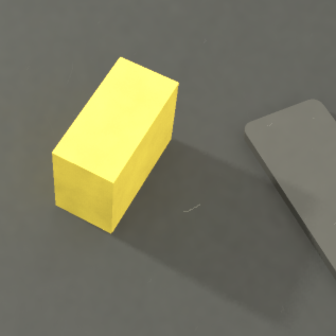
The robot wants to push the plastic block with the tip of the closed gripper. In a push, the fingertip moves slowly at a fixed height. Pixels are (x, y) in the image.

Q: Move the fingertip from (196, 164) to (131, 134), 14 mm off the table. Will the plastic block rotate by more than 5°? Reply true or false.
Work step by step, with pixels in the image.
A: In the image, it goes mostly left.
The center of mass is at (115, 145). Projected to the push's height, it's at (115, 160).
The push's line passes above the center of mass.
Pushing left, above the center of mass, turns it counterclockwise.
Answer: true
